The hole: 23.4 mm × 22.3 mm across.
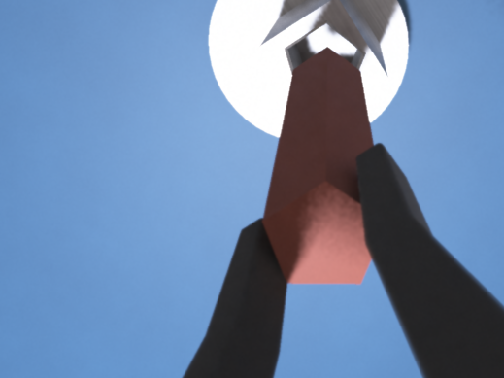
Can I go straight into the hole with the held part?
Not yet. Move the held part 1.2 mm to the left and 2.1 mm toward the top of the picture. Then slide it straight in.
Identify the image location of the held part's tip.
(326, 81)
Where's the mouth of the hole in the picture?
(324, 63)
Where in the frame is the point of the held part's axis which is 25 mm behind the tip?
(326, 108)
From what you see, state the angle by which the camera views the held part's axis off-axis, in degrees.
16.1 degrees
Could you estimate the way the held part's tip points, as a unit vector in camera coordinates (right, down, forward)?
[-0.03, -0.41, 0.91]
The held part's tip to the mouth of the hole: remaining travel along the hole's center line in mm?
Unclear when looking along the axis: roughly 9 to 30 mm. A side view would settle it.
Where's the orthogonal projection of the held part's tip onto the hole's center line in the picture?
(322, 74)
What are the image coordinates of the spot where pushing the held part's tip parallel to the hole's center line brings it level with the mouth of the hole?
(328, 70)
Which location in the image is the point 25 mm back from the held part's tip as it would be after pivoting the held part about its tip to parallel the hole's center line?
(323, 105)
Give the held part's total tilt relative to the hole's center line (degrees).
2.2 degrees
